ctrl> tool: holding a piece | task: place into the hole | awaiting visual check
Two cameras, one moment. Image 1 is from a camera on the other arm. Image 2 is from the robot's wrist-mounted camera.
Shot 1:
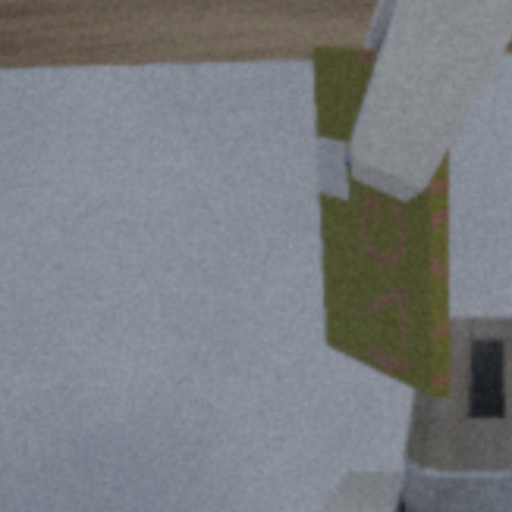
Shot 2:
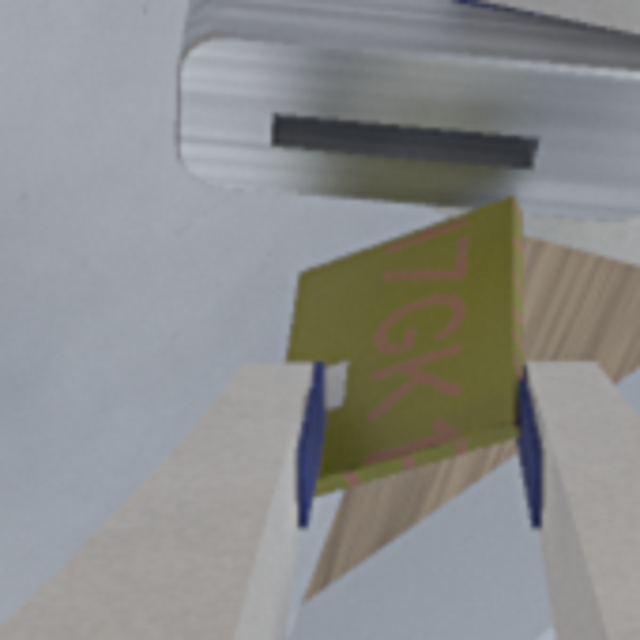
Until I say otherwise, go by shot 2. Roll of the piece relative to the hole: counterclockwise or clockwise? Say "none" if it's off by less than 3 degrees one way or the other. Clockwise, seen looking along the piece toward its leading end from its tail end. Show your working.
Across its leading end, its midline runs from [304, 278] to [518, 201]
Matched to the hole, that would run from [290, 226] to [526, 255]
So it's rolled about 33° counterclockwise
Answer: Counterclockwise
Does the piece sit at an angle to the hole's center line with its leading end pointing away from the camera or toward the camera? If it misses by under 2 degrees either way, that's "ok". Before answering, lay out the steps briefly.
Leading end at [408, 240]
30 mm back along its center line: [391, 451]
If it were straight, that would be at [412, 455]
The difference has a component of 3.3 px toward the camera
At about 7.95 px/mm, that's 3.3 / 7.95 = 0.4 mm
Its tail end leans asin(0.4 / 30) = 1° that way, so its leading end points away from the camera
Answer: ok
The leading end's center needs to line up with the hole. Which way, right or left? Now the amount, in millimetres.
0.2 mm left
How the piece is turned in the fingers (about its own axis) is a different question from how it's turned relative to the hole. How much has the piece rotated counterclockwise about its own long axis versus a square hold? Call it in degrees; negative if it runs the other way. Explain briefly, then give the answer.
Across its leading end, its midline runs from [304, 278] to [518, 201]
Square in the fingers, that would run from [290, 238] to [527, 243]
So it's rolled about 25° counterclockwise
Answer: 25
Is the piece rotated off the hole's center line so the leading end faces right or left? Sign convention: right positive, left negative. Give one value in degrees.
4
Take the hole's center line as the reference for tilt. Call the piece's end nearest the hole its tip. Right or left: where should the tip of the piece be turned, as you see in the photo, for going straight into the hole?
left
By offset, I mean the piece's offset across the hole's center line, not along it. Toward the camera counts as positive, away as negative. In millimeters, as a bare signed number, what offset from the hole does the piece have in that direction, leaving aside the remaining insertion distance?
-11.0
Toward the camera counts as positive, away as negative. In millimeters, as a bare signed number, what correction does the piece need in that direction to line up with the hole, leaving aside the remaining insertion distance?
11.0
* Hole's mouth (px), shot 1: [487, 375]
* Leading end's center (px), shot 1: [384, 369]
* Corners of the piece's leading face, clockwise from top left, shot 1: [326, 346], [342, 343], [450, 395], [432, 399]
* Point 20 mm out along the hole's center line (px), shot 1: [486, 188]
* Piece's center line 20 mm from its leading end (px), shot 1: [378, 176]
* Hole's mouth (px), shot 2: [404, 142]
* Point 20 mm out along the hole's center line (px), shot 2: [407, 275]
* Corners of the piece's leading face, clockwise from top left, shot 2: [299, 270], [514, 193], [522, 209], [308, 285]
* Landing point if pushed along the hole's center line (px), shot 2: [408, 233]
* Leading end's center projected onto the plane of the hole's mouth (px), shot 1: [384, 380]
